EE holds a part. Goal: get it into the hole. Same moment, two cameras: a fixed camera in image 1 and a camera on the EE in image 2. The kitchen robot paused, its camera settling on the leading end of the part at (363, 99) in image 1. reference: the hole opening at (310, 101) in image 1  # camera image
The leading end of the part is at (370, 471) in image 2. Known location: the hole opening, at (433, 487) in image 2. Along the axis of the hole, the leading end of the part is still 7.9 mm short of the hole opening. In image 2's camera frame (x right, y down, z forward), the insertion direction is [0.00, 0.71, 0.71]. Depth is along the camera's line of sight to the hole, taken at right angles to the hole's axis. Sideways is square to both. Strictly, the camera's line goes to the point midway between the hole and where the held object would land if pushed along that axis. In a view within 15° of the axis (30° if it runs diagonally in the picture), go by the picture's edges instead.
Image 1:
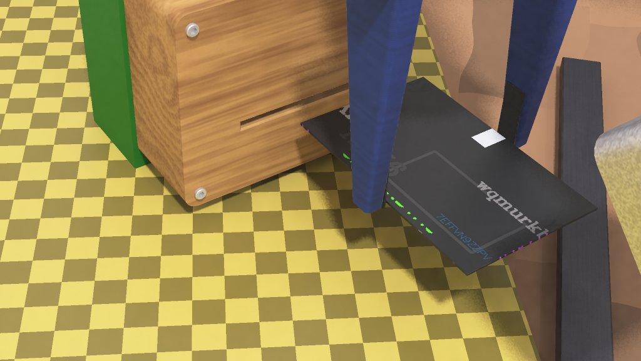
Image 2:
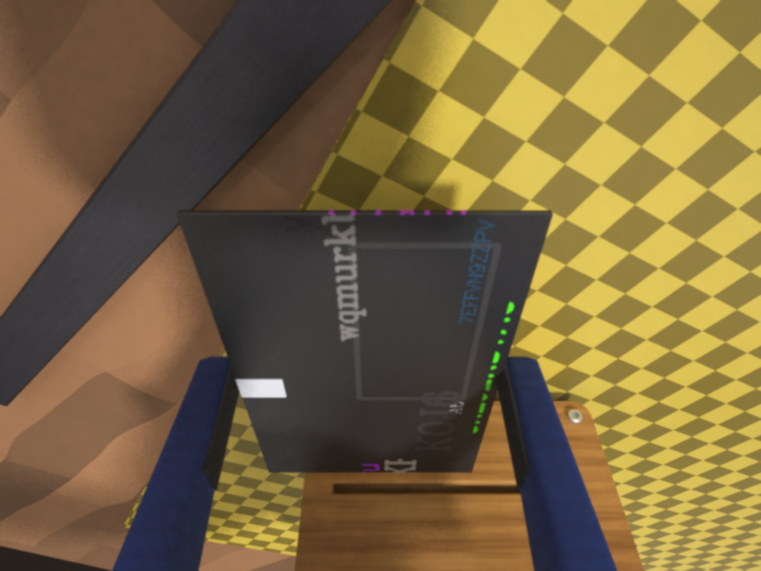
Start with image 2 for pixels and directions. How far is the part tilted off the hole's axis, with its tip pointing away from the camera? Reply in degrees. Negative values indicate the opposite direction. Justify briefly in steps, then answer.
If it were straight, the part would be seen about 24° from end-on
It's seen about 24° from end-on
Its back end leans 24 - 24 = 0°
So: 0
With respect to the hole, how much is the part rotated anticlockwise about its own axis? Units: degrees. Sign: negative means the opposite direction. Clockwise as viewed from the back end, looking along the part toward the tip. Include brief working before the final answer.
Across its tip, its midline runs from (274, 471) to (466, 471)
Matched to the hole, that would run from (274, 471) to (466, 471)
So it's rolled about 0°
So: 0
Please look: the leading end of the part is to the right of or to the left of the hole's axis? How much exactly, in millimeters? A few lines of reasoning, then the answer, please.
Tip at (370, 471), hole at (433, 487)
Gap along the axis ≈ 7.9 mm
Pushed straight in, it lands at (370, 483)
Its miss has a component of 62.9 px to the left
Scale that way ≈ 3.62 px/mm
Offset = 62.9 / 3.62 = 17.4 mm
So: Left, 17.4 mm
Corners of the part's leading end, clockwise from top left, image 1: (303, 121), (420, 77), (419, 79), (303, 123)
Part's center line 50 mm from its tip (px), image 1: (456, 175)
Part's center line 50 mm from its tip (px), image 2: (368, 360)
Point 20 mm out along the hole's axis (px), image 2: (440, 454)
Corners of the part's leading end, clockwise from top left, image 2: (274, 469), (466, 469), (466, 472), (274, 472)
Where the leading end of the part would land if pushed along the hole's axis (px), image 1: (350, 88)
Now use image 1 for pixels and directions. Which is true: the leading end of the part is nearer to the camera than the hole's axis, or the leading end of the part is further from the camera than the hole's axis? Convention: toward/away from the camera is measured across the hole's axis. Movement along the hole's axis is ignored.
Further
